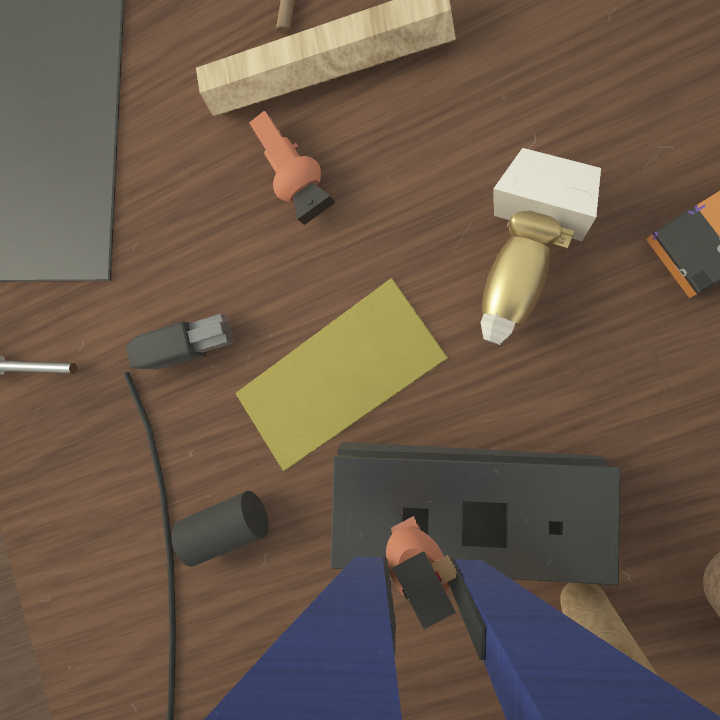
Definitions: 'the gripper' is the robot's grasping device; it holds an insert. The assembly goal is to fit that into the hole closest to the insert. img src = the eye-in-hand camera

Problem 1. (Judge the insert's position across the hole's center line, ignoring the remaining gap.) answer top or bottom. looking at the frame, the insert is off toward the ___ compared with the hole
bottom
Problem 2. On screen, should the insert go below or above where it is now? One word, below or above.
above
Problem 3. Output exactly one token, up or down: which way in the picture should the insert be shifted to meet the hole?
up
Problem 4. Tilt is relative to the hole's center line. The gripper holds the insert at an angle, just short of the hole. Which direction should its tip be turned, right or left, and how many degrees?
Right, 5 degrees
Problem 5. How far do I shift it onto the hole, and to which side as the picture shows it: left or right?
2 mm to the right
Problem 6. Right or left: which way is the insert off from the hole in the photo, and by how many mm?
Left, 2 mm
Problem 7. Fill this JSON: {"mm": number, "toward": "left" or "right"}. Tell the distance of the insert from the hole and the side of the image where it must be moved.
{"mm": 2, "toward": "right"}
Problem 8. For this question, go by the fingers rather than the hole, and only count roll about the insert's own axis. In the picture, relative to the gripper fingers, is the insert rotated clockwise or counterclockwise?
It's rotated counterclockwise.
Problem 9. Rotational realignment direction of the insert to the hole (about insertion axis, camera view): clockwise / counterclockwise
clockwise
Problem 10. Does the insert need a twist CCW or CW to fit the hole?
It needs a 29° twist CW.
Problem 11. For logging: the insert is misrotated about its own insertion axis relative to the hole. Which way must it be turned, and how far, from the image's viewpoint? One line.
clockwise 29 degrees
